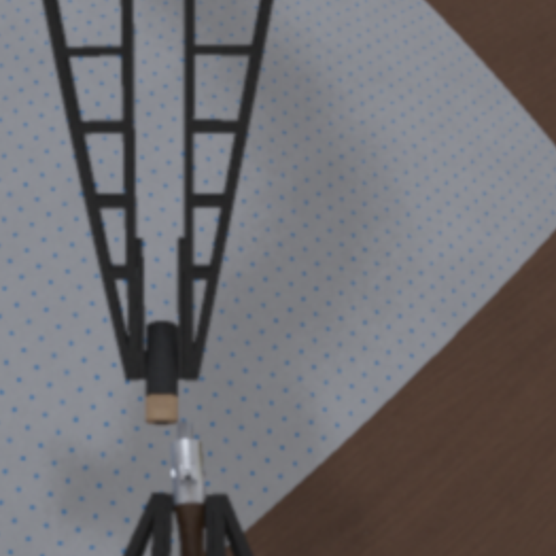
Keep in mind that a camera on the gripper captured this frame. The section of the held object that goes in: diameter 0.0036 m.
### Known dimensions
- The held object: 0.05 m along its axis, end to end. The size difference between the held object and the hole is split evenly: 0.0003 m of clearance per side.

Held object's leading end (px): x=184, y=424
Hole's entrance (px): x=161, y=422
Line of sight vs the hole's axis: 80°
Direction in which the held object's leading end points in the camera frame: [-0.06, -0.85, 0.53]
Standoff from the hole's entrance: 1 mm
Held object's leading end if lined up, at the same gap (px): x=161, y=428
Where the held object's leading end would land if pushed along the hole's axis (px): x=184, y=418

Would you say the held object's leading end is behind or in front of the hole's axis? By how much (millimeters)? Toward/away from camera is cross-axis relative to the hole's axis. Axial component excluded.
Hard to tell from this view: somewhere between 9 mm in front and 3 mm behind. A closer look or another angle would help.
